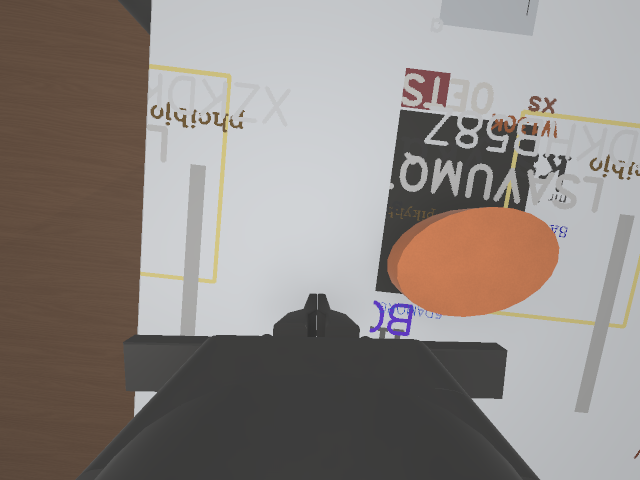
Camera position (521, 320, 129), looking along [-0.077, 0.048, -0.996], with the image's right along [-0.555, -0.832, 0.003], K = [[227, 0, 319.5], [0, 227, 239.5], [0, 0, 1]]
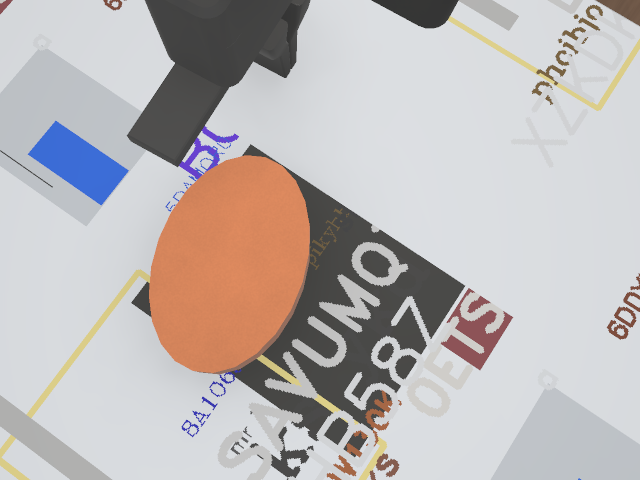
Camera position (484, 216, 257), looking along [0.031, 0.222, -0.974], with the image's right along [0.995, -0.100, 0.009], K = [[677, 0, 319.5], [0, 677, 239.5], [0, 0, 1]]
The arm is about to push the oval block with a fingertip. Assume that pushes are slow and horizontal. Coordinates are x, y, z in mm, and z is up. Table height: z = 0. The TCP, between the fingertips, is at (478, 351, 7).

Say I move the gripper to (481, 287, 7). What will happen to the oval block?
It slides, and turns clockwise by about 15° (seen from above).

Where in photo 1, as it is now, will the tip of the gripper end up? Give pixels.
(411, 246)

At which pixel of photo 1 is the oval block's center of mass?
(467, 260)

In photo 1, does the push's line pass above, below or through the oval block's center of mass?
Above it

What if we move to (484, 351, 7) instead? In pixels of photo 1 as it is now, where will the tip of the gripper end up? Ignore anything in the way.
(309, 305)

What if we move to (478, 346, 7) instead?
(323, 309)
